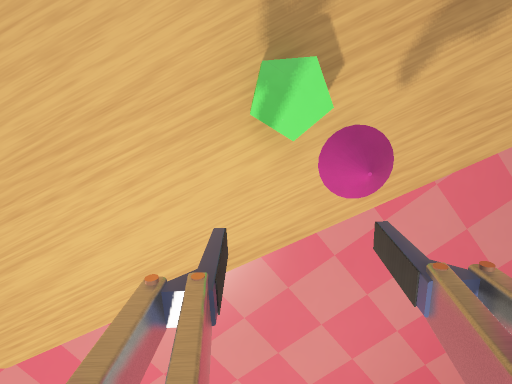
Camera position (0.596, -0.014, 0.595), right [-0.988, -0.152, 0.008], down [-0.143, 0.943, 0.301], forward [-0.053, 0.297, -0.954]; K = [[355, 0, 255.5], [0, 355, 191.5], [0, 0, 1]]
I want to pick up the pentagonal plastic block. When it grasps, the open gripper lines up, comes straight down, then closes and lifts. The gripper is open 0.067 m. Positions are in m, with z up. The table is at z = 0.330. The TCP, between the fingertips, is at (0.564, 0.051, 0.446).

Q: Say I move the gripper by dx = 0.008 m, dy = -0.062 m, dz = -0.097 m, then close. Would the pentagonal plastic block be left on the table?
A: No.

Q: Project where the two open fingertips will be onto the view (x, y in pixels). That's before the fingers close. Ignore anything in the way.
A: (237, 92) and (338, 88)

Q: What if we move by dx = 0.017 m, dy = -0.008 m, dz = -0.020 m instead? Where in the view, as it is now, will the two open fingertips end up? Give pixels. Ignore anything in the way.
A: (198, 205) and (332, 199)

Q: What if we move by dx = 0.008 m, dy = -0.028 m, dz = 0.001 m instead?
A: (217, 181) and (373, 175)

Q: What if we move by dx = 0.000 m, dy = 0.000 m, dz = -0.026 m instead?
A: (230, 220) and (358, 215)

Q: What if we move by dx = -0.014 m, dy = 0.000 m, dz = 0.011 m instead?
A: (258, 256) and (414, 250)

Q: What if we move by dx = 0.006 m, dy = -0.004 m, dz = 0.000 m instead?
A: (215, 232) and (363, 226)

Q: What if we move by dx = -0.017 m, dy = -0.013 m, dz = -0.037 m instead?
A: (265, 195) and (388, 190)

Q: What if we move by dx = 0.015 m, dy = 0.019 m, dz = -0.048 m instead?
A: (203, 232) and (315, 228)

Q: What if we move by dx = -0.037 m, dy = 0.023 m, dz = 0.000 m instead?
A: (297, 294) and (436, 289)
